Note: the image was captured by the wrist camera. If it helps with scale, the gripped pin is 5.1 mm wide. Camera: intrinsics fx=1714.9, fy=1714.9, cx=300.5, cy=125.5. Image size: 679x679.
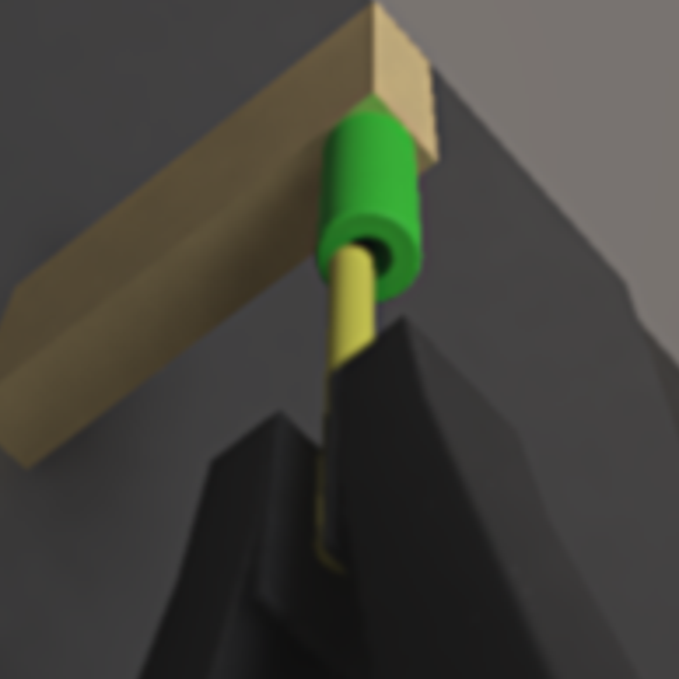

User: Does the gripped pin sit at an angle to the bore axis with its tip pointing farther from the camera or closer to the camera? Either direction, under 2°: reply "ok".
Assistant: farther
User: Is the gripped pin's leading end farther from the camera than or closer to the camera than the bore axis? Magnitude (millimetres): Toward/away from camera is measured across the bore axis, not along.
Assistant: 0 mm
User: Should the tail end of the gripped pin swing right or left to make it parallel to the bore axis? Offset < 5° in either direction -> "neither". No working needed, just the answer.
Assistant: neither
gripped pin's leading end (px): [350, 267]
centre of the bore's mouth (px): [368, 258]
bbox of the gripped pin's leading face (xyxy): [329, 247, 371, 287]
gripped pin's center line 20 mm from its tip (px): [349, 332]
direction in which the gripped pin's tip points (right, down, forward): [0.03, -0.28, 0.96]
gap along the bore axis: 2 mm
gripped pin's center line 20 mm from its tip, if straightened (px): [348, 350]
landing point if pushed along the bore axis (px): [350, 261]
